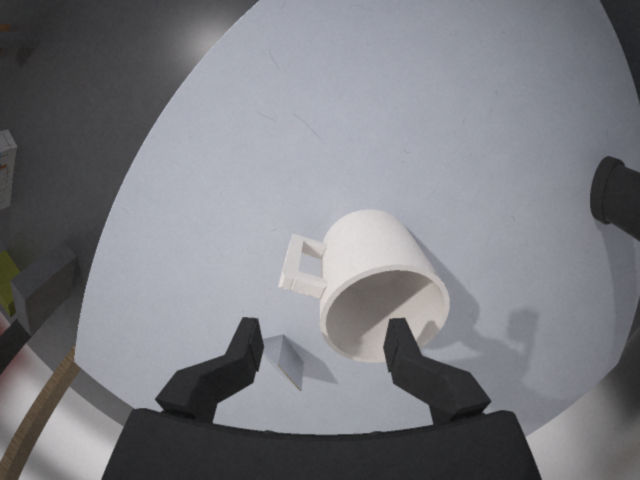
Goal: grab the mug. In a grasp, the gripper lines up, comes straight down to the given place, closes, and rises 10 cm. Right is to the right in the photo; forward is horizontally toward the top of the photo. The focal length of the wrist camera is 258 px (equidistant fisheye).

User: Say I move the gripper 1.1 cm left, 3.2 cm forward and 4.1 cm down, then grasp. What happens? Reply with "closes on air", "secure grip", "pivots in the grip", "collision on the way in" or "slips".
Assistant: collision on the way in

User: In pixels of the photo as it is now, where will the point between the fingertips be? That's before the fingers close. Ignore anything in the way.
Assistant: (305, 243)
